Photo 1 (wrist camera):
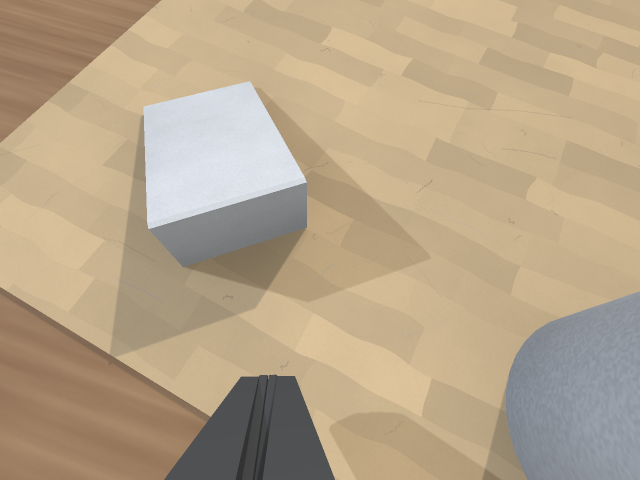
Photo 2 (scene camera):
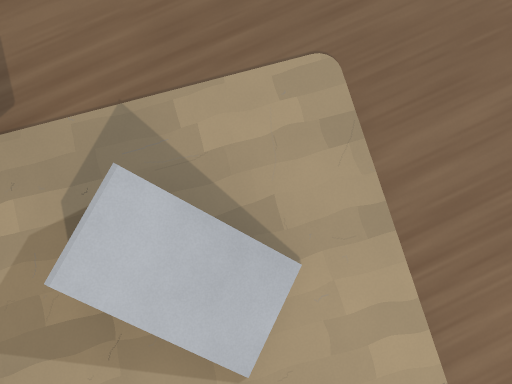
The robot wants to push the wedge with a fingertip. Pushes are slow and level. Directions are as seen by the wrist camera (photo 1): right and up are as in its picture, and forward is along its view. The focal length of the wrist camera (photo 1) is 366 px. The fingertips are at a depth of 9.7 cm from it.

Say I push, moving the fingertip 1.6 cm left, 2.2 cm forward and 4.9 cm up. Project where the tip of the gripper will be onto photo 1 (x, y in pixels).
(228, 207)

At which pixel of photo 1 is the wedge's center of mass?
(221, 170)

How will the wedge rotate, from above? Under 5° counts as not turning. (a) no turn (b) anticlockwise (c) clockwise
a

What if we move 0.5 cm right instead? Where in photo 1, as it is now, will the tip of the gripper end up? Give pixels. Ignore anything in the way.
(287, 387)
